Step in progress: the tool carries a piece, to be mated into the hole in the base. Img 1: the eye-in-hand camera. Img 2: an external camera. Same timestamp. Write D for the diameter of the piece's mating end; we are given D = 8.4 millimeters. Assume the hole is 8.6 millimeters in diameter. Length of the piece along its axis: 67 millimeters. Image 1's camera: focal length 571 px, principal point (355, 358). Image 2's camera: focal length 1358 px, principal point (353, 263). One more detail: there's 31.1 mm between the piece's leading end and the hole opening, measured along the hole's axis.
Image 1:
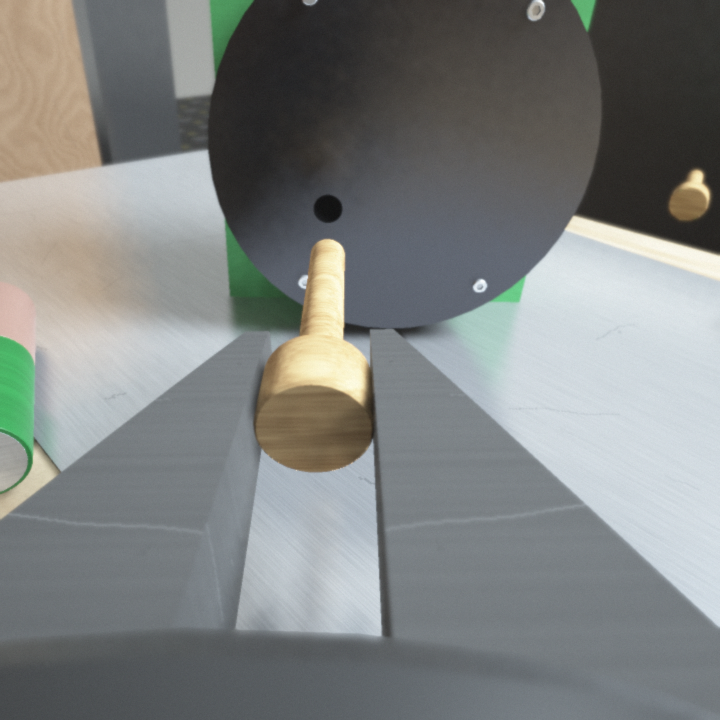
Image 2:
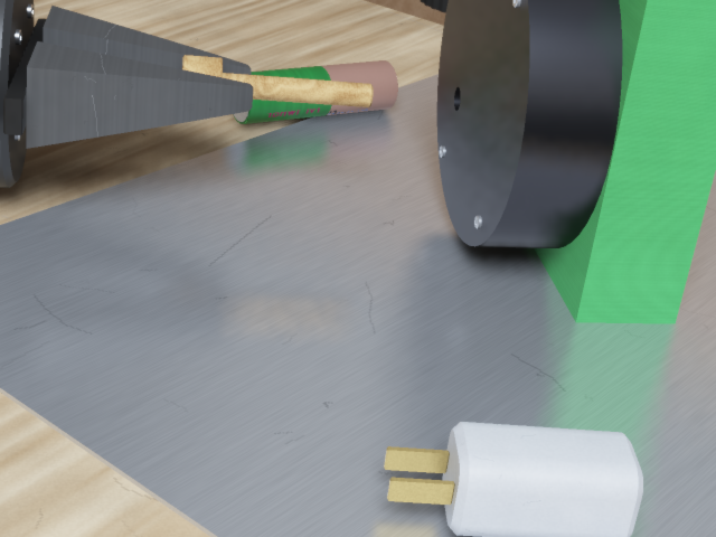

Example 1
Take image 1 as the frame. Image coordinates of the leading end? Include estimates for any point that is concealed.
(327, 254)
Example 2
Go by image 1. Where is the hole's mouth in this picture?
(327, 209)
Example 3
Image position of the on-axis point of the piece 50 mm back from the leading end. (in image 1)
(318, 368)
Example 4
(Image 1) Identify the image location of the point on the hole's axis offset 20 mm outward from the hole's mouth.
(330, 234)
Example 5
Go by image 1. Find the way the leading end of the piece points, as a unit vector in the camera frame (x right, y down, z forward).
[-0.01, -0.56, 0.83]
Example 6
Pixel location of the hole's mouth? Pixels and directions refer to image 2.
(457, 99)
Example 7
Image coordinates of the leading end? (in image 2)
(371, 95)
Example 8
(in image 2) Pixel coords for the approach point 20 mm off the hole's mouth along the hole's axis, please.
(402, 96)
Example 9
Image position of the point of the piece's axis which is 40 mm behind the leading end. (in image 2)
(258, 87)
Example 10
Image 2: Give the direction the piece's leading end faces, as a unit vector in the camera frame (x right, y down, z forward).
[0.99, 0.05, 0.14]
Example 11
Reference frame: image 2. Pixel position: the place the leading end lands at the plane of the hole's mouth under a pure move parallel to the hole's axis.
(456, 99)
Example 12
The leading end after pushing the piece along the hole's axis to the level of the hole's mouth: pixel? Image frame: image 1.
(324, 211)
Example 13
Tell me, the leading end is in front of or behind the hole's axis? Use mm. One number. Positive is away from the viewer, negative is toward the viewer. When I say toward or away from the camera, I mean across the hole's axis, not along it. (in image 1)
1
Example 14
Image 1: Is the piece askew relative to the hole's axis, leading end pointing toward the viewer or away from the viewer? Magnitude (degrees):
away, 1°
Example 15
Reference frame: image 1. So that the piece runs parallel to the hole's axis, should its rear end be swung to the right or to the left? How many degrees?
right, 4°
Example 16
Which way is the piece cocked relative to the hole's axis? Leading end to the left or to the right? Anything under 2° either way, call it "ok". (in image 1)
right
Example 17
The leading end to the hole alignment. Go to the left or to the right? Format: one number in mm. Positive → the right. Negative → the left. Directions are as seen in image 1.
1
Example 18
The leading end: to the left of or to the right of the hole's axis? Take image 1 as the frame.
left
